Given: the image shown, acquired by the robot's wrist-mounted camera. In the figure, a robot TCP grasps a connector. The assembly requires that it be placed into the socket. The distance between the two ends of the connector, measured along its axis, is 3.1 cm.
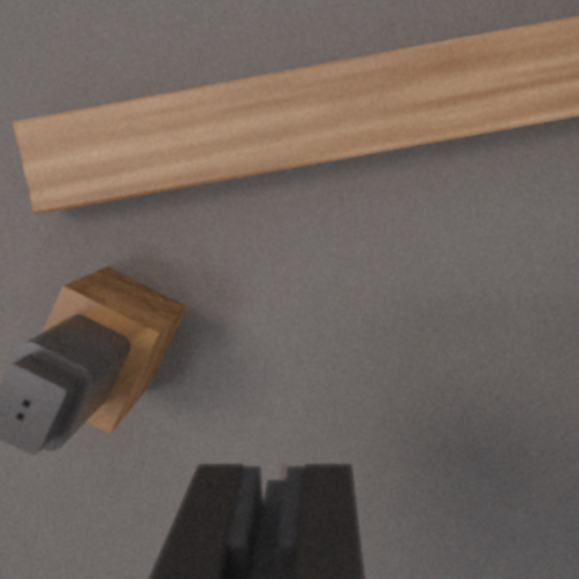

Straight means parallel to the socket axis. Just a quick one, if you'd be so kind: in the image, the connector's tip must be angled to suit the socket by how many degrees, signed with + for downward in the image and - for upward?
+13°
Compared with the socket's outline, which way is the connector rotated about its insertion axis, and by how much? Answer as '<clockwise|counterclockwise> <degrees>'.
counterclockwise 28
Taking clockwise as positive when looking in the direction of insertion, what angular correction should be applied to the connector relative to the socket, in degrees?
28°
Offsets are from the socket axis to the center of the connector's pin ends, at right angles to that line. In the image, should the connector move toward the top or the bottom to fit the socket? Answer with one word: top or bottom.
top
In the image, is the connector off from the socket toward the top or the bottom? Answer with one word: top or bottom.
bottom
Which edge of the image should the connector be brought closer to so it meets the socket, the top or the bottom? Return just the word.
top
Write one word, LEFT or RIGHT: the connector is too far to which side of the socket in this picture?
RIGHT
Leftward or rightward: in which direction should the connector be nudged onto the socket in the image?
Leftward
